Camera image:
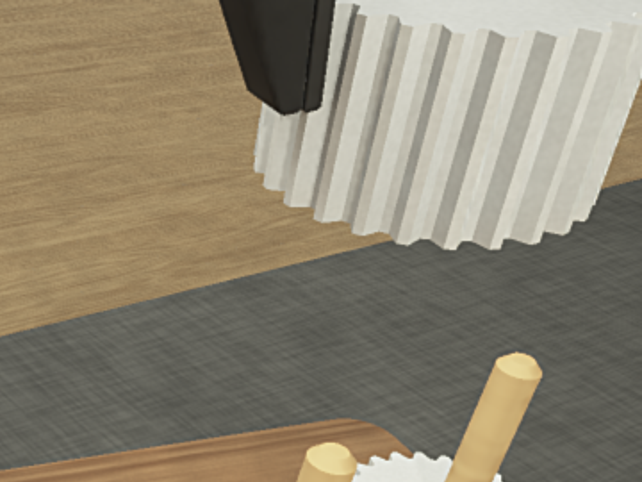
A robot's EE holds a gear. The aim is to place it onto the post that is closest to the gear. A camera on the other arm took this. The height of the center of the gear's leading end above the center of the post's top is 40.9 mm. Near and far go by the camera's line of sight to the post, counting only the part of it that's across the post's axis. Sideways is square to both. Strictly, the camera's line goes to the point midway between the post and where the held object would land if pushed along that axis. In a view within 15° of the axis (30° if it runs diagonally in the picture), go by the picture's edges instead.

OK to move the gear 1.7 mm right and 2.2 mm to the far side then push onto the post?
Not yet. That move goes the wrong way. Swing the gear's upper end 4° right and 3° to the far side, pivoting on its bottom. Shift the gear 1.7 mm right and 2.2 mm to the near side. Then push it straight on.
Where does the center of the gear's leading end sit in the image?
(418, 172)
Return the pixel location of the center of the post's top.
(335, 450)
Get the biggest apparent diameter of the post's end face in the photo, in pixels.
29 px
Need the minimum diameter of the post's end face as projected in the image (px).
15 px
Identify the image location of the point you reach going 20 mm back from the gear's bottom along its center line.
(462, 7)
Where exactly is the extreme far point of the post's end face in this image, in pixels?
(337, 443)
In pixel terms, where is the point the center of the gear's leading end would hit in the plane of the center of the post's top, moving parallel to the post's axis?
(326, 439)
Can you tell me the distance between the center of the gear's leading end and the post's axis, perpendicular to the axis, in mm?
2.8 mm
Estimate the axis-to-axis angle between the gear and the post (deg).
5°
